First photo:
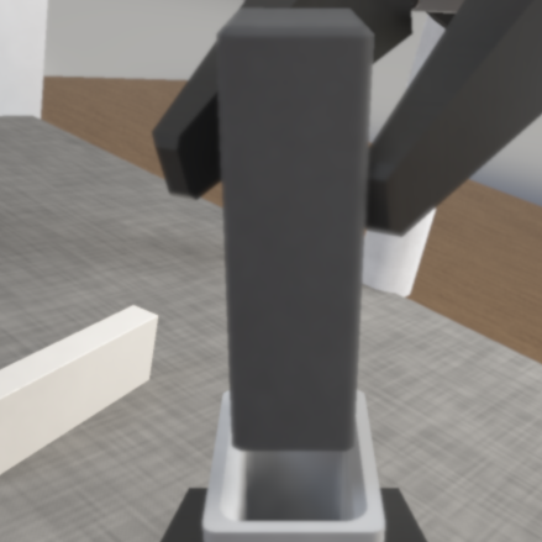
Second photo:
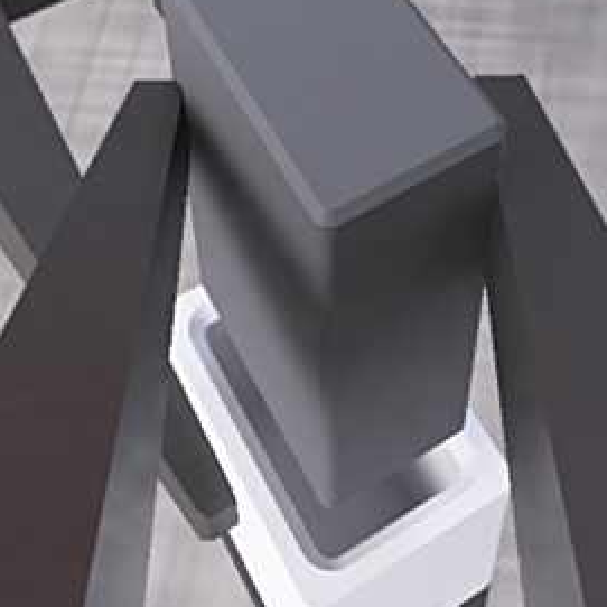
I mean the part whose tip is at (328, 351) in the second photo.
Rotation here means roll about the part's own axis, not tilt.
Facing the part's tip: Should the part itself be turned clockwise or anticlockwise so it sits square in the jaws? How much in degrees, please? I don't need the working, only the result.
anticlockwise, 29°

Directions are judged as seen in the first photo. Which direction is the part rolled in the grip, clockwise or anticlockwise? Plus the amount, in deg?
anticlockwise, 29°

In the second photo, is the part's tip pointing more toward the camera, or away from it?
away

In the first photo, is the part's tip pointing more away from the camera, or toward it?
away

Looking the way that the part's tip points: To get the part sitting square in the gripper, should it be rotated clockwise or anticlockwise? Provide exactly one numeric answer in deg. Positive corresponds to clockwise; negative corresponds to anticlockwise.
+29

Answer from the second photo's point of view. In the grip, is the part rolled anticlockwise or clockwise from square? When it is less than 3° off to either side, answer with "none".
anticlockwise
